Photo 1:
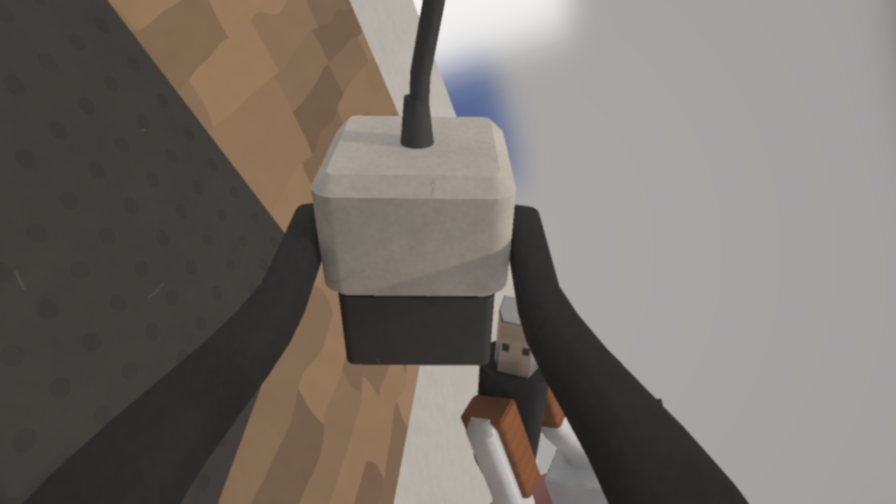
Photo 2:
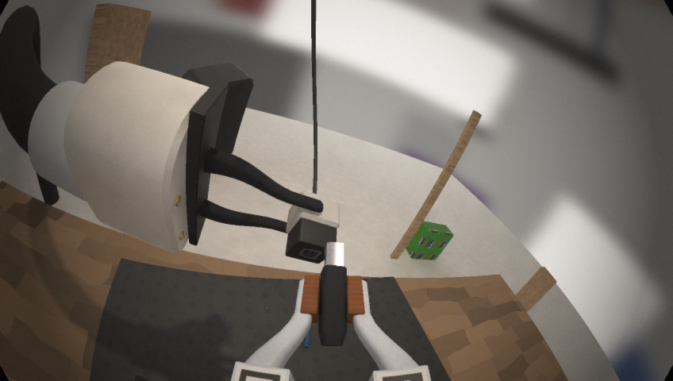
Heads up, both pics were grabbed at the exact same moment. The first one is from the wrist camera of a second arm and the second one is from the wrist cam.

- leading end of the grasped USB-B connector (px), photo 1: [522, 311]
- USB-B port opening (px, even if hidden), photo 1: [420, 320]
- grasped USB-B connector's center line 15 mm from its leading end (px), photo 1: [515, 372]
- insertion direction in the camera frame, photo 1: [0.01, -0.83, -0.56]
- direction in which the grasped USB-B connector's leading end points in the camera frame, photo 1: [0.01, -0.83, -0.56]
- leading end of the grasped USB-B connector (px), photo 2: [333, 245]
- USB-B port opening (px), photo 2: [309, 253]
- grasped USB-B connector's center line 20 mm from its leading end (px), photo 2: [332, 287]
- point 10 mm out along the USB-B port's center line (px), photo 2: [308, 271]
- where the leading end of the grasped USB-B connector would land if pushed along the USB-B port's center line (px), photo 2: [333, 242]
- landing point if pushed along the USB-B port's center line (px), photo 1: [523, 303]
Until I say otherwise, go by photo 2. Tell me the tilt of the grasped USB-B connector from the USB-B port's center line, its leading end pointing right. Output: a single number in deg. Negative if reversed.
0.0
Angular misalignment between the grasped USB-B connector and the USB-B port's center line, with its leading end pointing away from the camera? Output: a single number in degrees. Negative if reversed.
0.0
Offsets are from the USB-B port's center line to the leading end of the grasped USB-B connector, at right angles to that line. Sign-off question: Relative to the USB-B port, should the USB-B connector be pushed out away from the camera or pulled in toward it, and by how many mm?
Out away from the camera, 13.8 mm
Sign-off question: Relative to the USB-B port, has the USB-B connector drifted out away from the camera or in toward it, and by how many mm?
In toward the camera, 13.8 mm
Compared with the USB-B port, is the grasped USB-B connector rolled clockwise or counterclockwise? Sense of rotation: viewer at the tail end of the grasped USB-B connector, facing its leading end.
counterclockwise
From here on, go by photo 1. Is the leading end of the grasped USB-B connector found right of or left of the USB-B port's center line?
right
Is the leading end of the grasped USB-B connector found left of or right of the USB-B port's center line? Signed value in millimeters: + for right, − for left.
16.9
